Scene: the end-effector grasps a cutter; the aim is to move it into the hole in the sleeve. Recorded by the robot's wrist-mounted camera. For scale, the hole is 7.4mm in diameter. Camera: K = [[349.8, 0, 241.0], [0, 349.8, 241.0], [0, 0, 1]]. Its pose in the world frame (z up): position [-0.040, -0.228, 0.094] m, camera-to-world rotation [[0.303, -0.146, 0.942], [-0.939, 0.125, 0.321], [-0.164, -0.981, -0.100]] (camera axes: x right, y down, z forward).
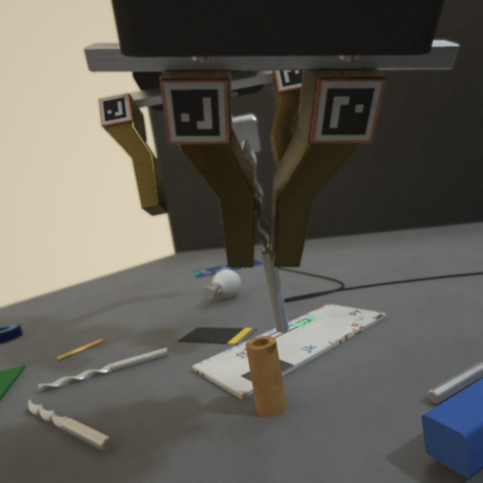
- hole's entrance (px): [260, 342]
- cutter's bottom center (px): [283, 330]
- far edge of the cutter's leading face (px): [282, 327]
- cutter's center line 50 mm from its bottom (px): [258, 209]
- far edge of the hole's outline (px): [260, 339]
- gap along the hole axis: 6 mm
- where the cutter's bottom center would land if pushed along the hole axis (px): [285, 344]
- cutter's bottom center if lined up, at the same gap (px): [258, 328]
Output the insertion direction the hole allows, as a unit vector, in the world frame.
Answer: [0.00, 0.00, -1.00]
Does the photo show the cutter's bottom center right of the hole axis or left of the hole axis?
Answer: right
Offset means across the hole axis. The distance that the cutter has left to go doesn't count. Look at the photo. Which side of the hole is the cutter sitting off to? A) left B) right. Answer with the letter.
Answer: B
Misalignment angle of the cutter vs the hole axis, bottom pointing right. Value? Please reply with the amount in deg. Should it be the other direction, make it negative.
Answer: 2.3
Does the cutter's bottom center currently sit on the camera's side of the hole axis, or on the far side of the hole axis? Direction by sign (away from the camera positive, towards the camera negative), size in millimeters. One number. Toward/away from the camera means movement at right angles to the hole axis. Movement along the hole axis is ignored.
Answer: -6
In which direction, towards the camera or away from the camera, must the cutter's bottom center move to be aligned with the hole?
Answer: away
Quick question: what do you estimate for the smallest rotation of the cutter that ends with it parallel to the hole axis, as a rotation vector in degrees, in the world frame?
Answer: [0, 7, 0]
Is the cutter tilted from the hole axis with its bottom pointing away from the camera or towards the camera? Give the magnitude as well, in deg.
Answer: away, 6.2 degrees
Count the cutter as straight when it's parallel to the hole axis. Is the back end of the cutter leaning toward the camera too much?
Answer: Yes
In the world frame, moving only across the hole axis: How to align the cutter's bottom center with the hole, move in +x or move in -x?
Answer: +x
